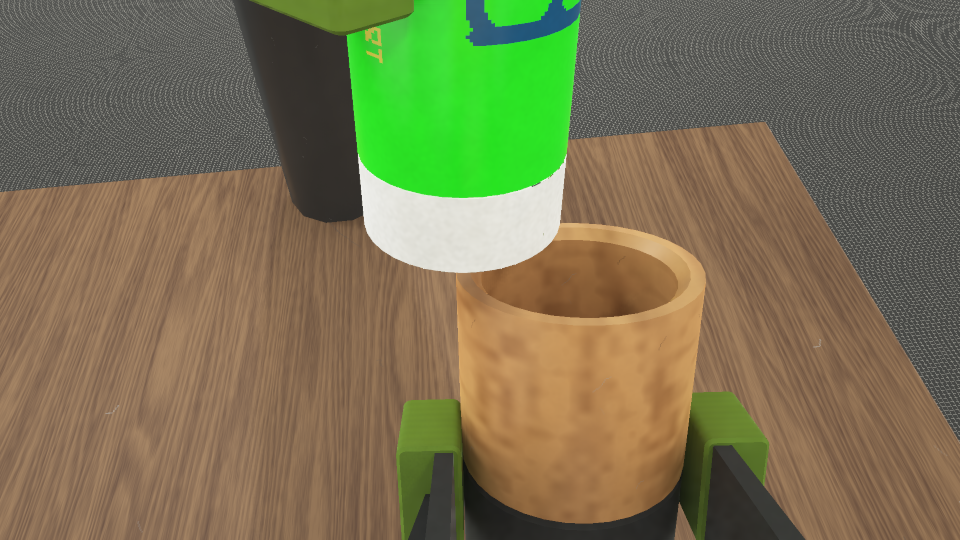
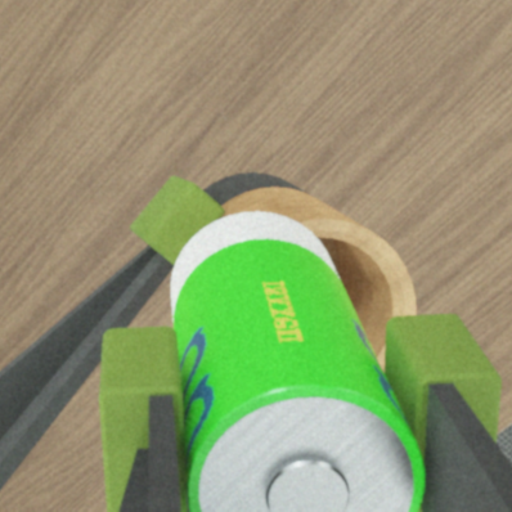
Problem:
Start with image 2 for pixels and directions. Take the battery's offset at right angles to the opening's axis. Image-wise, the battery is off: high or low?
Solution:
High
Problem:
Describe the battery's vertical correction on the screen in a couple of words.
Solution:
Move it down
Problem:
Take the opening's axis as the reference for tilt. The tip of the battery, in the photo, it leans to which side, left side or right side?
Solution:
right
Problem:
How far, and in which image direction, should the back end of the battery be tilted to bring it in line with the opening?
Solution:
7° to the right
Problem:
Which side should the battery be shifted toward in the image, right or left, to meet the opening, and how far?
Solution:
Right, 14.0 mm
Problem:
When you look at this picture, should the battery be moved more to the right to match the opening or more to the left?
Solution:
right
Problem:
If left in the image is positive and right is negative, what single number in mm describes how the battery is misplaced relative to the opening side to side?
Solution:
+14.0 mm
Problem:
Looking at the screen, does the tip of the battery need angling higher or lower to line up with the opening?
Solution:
Lower
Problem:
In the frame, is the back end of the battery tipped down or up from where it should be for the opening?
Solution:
down
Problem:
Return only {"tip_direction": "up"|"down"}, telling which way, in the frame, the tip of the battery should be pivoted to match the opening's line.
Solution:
{"tip_direction": "down"}
